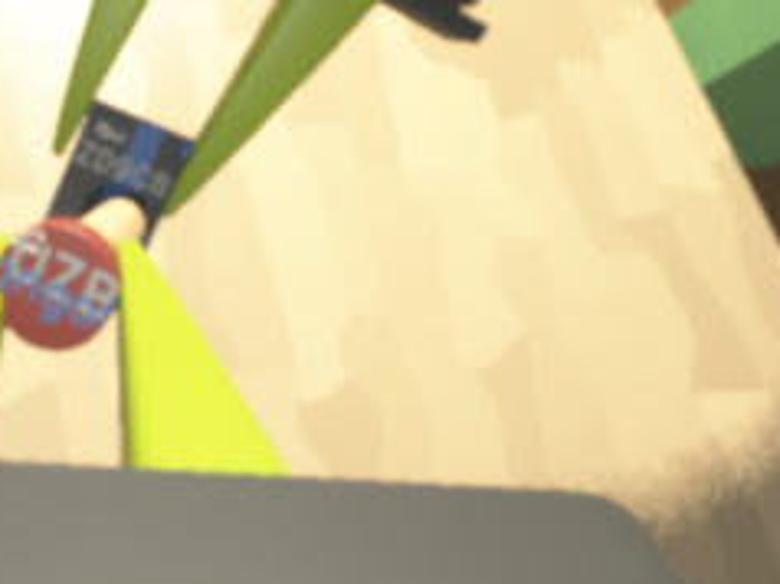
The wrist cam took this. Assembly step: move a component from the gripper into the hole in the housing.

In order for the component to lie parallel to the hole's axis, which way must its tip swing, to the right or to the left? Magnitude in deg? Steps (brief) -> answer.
Tip at [119, 225]
50 mm back along its center line: [84, 258]
If it were straight, that would be at [128, 262]
The difference has a component of 44.3 px to the left
At about 4.82 px/mm, that's 44.3 / 4.82 = 9.2 mm
Its tail end leans asin(9.2 / 50) = 11° that way, so its tip points to the right
So: Left, 11°
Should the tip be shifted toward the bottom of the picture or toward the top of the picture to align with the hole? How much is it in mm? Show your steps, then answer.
Tip at [119, 225], hole at [113, 214]
Gap along the axis ≈ 4.2 mm
Pushed straight in, it lands at [118, 223]
Its miss has a component of 8.9 px toward the bottom of the picture
Scale that way ≈ 3.67 px/mm
Offset = 8.9 / 3.67 = 2.4 mm
So: Up, 2.4 mm
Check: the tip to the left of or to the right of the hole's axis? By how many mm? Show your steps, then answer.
Tip at [119, 225], hole at [113, 214]
Gap along the axis ≈ 4.2 mm
Pushed straight in, it lands at [118, 223]
Its miss has a component of 4.8 px to the right
Scale that way ≈ 3.65 px/mm
Offset = 4.8 / 3.65 = 1.3 mm
So: Right, 1.3 mm
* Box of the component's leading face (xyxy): [94, 200, 144, 251]
